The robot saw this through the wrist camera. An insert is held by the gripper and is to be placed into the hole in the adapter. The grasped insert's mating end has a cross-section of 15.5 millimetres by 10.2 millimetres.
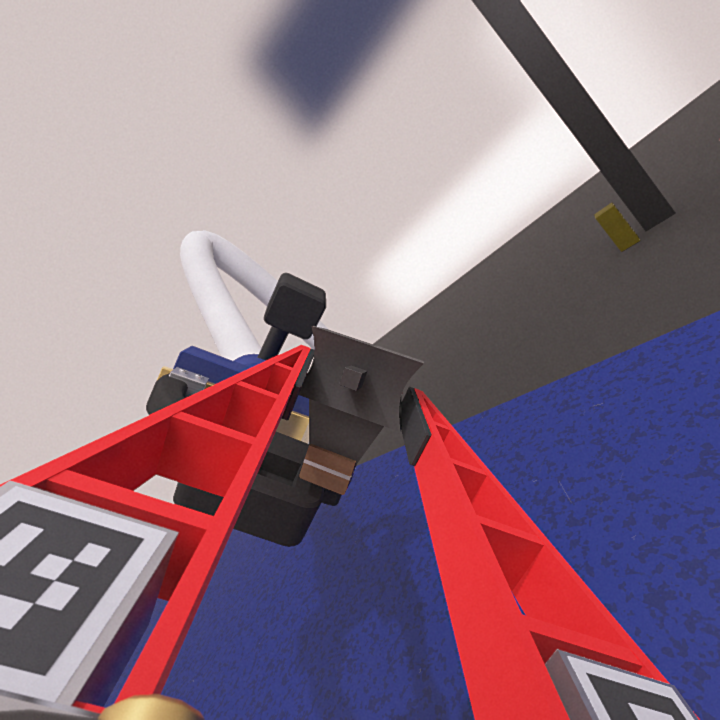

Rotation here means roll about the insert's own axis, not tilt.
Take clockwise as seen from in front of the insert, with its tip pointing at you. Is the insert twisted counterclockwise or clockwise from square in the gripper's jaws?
Counterclockwise
